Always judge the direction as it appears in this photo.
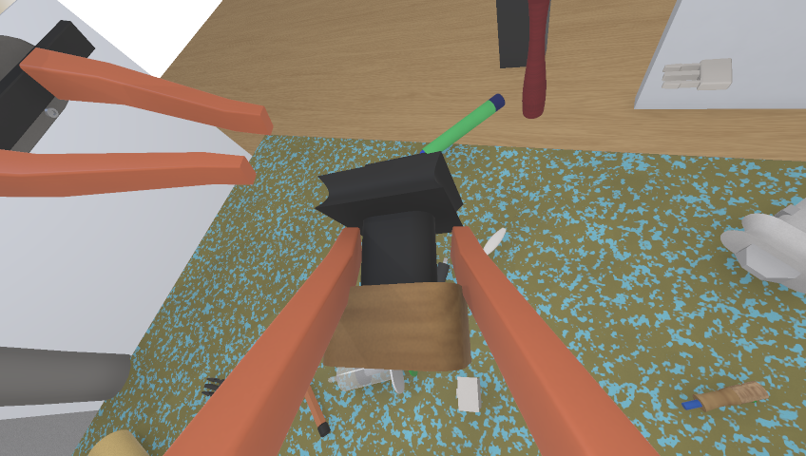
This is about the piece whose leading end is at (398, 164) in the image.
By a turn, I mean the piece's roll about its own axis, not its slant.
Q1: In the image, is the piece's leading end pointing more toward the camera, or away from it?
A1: Away
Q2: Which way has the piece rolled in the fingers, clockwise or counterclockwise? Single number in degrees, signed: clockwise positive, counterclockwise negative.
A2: -19
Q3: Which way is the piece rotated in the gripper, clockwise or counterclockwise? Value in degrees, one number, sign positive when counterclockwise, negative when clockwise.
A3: 19
